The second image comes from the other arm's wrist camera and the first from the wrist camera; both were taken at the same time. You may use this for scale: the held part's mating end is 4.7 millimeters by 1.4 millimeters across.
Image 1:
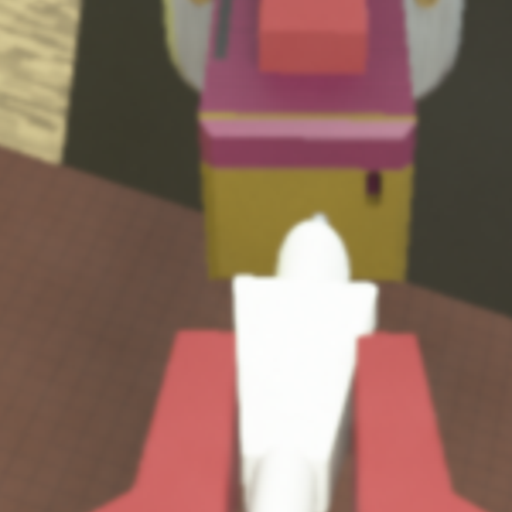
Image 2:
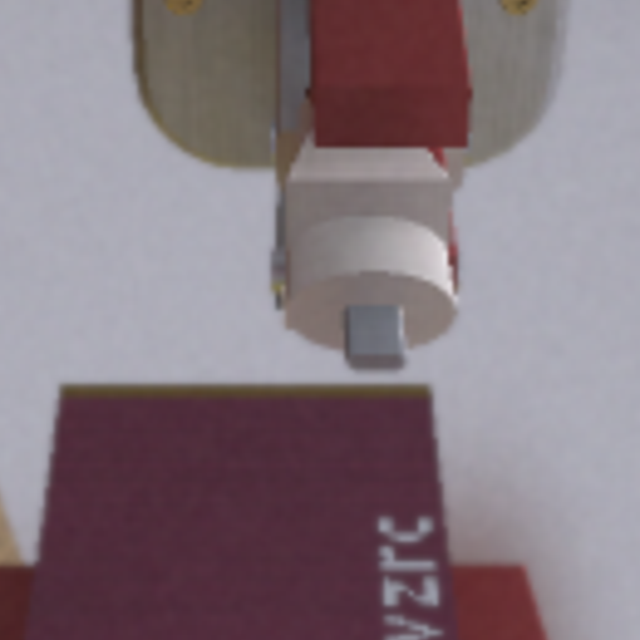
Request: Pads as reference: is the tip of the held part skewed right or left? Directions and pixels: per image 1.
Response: right
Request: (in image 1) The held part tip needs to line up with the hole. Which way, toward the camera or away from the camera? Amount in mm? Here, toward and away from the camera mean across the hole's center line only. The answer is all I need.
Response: away, 7 mm
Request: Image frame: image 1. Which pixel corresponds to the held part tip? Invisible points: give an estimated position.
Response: (318, 232)
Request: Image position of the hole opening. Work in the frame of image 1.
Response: (373, 189)
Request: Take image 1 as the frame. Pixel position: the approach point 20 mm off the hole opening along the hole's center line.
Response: (378, 289)
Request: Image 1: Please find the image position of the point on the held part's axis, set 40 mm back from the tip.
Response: (283, 498)
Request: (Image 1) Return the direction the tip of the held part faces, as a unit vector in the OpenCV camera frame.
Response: [0.08, -0.70, 0.71]
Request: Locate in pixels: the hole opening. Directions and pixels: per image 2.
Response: (296, 430)
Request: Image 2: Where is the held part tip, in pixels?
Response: (376, 362)
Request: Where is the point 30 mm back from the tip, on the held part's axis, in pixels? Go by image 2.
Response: (360, 193)
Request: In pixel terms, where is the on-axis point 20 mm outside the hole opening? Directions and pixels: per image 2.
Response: (293, 272)
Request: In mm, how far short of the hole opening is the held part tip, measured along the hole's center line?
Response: 18 mm
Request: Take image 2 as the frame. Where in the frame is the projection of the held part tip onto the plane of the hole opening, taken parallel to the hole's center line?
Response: (387, 510)
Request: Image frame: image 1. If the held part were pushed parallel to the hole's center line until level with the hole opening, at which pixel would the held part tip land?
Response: (319, 143)
